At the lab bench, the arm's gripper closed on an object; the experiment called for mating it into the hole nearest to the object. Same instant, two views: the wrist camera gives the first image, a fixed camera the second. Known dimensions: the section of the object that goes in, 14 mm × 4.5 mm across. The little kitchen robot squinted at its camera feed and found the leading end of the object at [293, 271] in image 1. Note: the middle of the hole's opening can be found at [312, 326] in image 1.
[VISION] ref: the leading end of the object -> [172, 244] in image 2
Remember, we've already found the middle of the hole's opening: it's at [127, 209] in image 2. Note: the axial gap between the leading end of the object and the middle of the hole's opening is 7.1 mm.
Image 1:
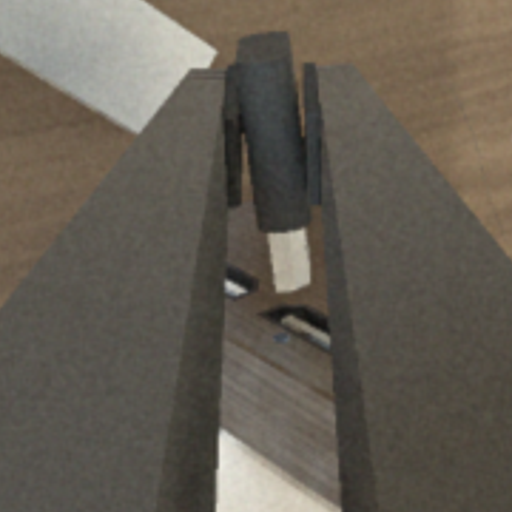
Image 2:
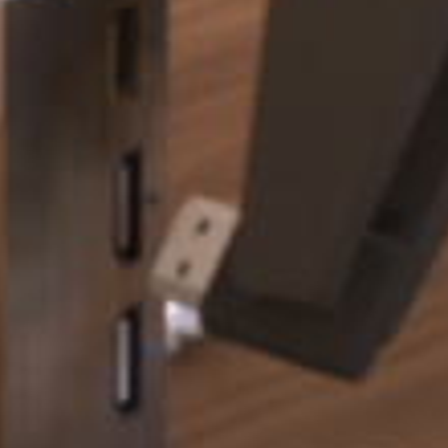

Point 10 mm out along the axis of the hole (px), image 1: [307, 260]
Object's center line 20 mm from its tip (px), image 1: [274, 132]
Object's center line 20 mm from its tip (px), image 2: [303, 288]
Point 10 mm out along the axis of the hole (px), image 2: [191, 223]
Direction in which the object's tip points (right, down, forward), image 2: [-0.74, -0.30, 0.60]
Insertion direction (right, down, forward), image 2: [-0.74, -0.20, 0.64]
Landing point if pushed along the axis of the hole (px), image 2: [127, 234]
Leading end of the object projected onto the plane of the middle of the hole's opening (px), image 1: [296, 317]

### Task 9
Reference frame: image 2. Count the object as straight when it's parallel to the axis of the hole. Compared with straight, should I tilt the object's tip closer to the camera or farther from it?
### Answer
Farther from the camera.

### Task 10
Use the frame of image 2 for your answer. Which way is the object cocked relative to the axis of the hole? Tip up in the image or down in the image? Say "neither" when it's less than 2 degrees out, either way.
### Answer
Up

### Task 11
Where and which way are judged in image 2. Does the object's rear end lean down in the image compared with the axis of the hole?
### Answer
Yes

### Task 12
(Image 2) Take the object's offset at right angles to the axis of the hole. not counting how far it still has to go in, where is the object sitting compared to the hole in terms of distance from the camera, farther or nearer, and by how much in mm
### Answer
farther, 1.3 mm

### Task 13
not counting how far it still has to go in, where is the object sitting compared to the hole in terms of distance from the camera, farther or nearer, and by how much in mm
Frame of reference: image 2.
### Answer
farther, 1.3 mm

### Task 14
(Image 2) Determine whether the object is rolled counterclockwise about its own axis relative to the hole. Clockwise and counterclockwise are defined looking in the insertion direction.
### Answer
No

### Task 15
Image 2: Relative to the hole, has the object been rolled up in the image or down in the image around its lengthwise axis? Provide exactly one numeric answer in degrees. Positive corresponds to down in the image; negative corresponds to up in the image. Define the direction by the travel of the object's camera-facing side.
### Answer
-37
